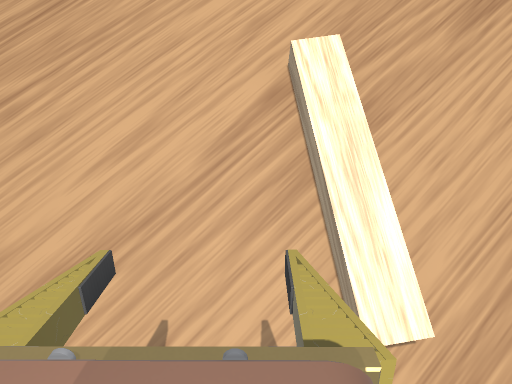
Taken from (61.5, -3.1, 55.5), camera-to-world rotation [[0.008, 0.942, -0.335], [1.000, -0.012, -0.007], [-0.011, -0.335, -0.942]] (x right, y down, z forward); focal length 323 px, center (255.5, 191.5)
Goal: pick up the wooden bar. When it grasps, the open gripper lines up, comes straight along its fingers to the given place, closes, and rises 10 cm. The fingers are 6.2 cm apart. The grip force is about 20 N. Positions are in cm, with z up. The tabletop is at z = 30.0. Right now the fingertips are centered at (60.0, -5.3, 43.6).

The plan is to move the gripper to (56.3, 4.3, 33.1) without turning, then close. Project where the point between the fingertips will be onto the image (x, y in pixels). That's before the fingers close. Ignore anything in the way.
(363, 227)

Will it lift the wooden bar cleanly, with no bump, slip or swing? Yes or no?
Yes
